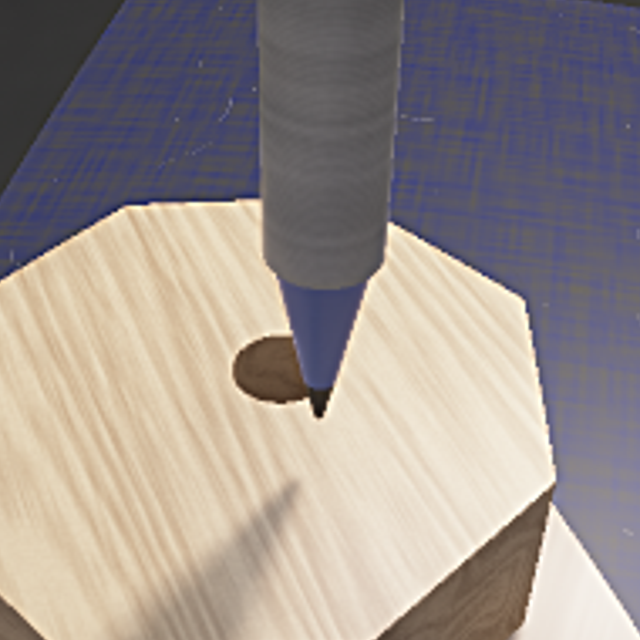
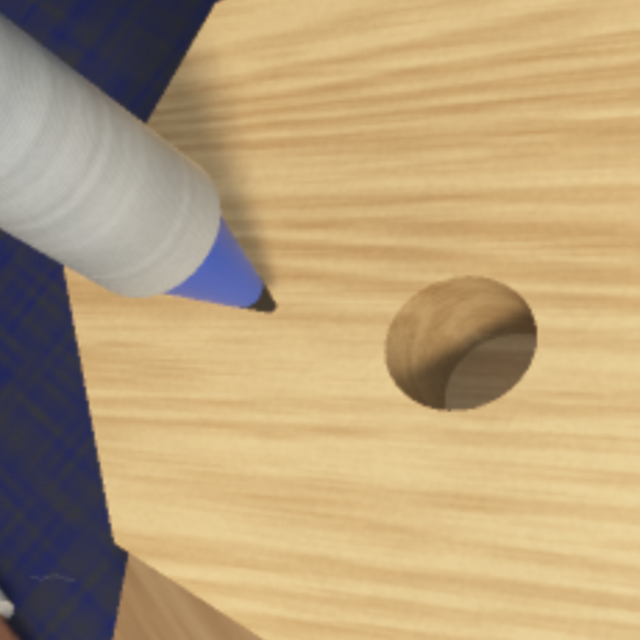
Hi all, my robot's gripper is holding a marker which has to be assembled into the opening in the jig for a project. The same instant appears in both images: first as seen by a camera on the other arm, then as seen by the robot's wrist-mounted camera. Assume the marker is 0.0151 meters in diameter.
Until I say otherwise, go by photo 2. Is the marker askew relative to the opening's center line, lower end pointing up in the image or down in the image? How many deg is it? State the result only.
up, 1°

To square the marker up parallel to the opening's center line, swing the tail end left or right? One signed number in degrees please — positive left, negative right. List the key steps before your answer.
Lower end at (270, 306)
50 mm back along its center line: (41, 154)
If it were straight, that would be at (51, 140)
The difference has a component of 12.2 px left
At about 10.4 px/mm, that's 12.2 / 10.4 = 1.2 mm
Its tail end leans asin(1.2 / 50) = 1° that way, so its lower end points right
Answer: -1

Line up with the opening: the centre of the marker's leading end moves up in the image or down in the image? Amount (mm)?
down, 7.0 mm
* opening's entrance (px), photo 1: (282, 367)
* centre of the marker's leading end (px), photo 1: (318, 414)
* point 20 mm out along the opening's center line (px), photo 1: (277, 267)
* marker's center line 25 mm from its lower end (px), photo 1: (323, 277)
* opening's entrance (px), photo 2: (458, 343)
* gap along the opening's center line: 7.6 mm
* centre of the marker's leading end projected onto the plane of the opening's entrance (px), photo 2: (295, 325)
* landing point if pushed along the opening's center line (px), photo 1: (319, 451)
